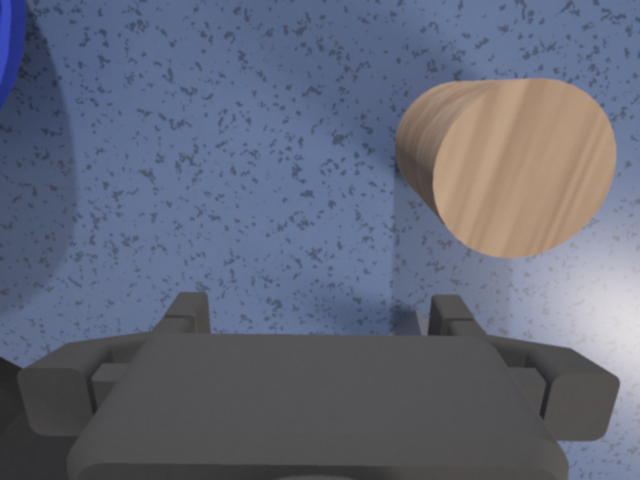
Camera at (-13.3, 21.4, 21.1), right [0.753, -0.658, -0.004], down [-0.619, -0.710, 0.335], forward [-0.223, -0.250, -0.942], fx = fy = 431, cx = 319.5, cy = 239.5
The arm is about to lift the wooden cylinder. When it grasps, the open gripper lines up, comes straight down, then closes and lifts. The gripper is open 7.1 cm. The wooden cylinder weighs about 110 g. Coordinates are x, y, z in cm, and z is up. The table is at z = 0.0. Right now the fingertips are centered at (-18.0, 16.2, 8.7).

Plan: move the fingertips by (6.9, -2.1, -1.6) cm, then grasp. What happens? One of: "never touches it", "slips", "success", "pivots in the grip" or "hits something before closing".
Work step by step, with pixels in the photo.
Open fingertips: (409, 212) and (621, 214)
Their height above the table: 7.1 cm
Way in: clear.
The fingers overlap it by 0.5 cm from their tips.
Width at the pads: 5.4 cm
Once gripped, the pads press on it about 15° from head-on.
Weight: about 110 g
Center of mass: (481, 156), 1.4 cm horizontally from the middle of where it's gripped
The pads can hold that.
Answer: success

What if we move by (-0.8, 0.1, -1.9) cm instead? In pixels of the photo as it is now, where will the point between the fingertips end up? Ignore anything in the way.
(301, 300)

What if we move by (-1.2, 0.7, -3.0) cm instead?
(285, 282)
